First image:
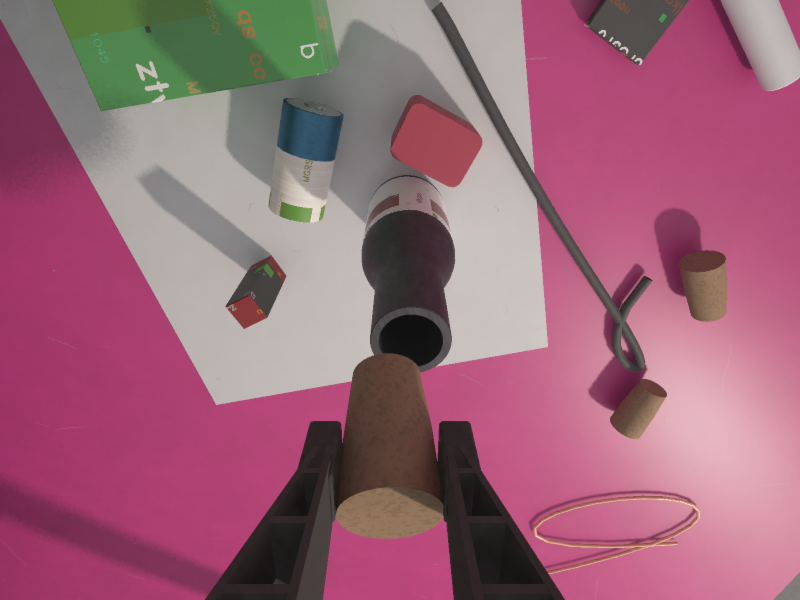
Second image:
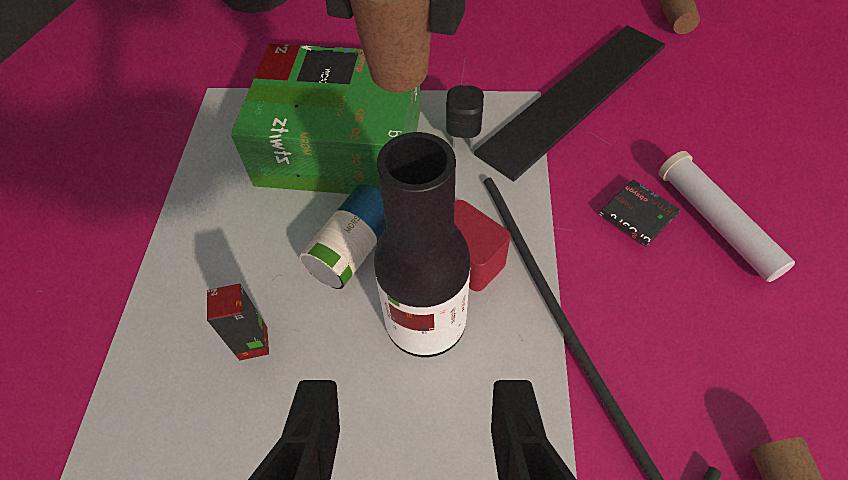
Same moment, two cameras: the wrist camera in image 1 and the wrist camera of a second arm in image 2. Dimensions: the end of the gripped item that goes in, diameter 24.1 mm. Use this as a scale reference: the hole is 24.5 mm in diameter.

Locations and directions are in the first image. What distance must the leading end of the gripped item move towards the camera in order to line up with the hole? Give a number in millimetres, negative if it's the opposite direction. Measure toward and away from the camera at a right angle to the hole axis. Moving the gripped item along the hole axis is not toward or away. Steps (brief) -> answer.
The first image: leading end at (386, 377), hole at (410, 341)
The second image: leading end at (398, 68), hole at (416, 160)
Let g be the gap along the axis, d the offset away from the first image's camera, and s the offset to the right in the first image
s ≈ -8.1 mm
In the first image it looks 10.4 mm out along the axis: 0.57 g + 0.82 d + 0.03 s = 10.4
In the second image it looks 32.4 mm out along the axis: 0.66 g - 0.71 d - 0.24 s = 32.4
Solving: g = 34.4 mm, d = -10.9 mm
Answer: -10.9
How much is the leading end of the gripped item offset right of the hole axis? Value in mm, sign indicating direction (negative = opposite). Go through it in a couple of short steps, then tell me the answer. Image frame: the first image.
Leading end at (386, 377), hole at (410, 341)
Gap along the axis ≈ 34.2 mm
Pushed straight in, it lands at (389, 317)
Its miss has a component of 21.8 px left
Scale that way ≈ 2.68 px/mm
Offset = 21.8 / 2.68 = 8.1 mm
Answer: -8.1
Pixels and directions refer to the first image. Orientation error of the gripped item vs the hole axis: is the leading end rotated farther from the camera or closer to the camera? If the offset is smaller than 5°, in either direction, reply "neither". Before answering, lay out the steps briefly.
Leading end at (386, 377)
30 mm back along its center line: (389, 466)
If it were straight, that would be at (383, 454)
The difference has a component of 14.2 px farther from the camera
At about 2.75 px/mm, that's 14.2 / 2.75 = 5.2 mm
Its back end leans asin(5.2 / 30) = 10° that way, so its leading end points closer to the camera
Answer: closer
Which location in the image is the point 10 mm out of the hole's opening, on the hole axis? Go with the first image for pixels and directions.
(411, 357)
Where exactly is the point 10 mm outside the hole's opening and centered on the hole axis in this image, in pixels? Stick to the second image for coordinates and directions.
(415, 142)
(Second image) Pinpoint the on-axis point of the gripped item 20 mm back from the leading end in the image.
(394, 26)
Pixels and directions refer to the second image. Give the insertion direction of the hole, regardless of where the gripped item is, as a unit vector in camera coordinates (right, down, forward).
[0.03, 0.55, 0.83]
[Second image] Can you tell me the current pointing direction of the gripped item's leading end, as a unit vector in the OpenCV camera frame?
[0.03, 0.39, 0.92]
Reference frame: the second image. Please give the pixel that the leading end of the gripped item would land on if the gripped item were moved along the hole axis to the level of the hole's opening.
(404, 136)
